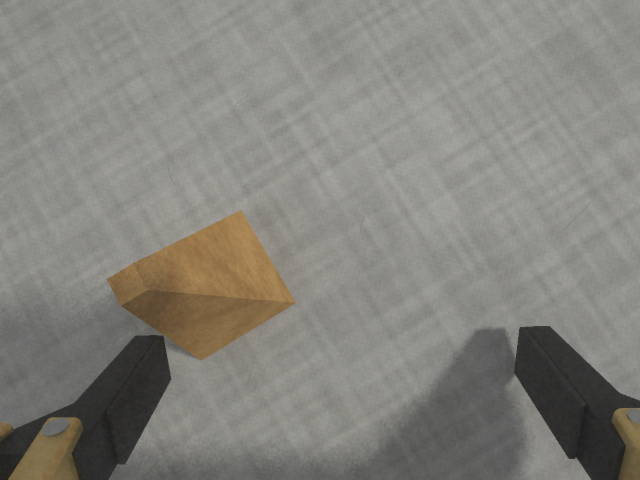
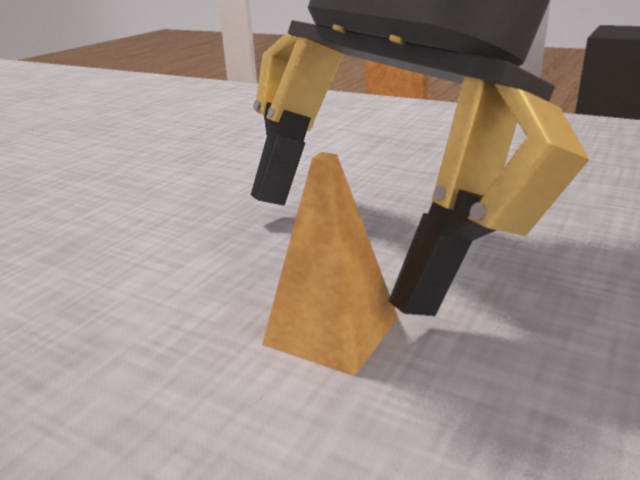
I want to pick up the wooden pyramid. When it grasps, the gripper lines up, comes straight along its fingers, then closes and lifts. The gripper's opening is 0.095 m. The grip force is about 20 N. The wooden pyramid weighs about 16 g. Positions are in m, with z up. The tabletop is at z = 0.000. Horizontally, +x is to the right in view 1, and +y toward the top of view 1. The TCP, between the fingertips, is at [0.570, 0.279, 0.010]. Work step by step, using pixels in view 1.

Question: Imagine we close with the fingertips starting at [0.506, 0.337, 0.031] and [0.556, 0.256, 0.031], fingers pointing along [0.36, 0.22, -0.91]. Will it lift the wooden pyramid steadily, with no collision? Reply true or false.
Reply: Open fingertips: [79, 124] and [279, 474]
Their height above the table: 0.031 m
Way in: clear.
The fingers overlap it by 0.019 m from their tips.
Width at the pads: 0.019 m
Once gripped, the pads press on it about 15° from head-on.
Weight: about 16 g
Center of mass: [203, 284]
The pads can hold that.
Answer: true
